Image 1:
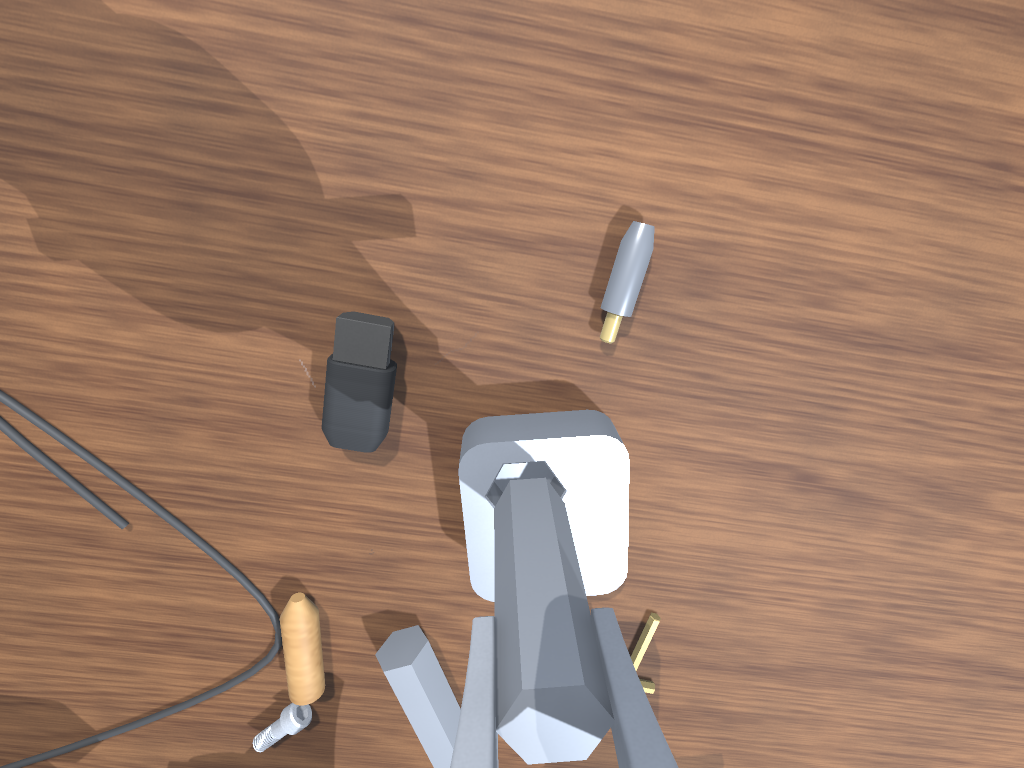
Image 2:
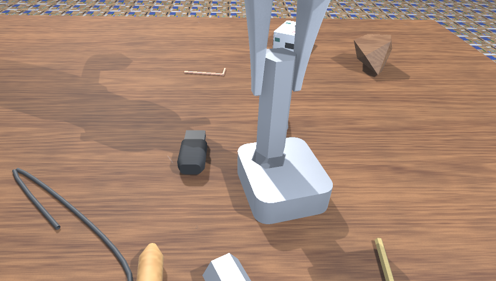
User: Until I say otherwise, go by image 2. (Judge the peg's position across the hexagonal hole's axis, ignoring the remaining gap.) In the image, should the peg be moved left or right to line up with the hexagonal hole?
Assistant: Left
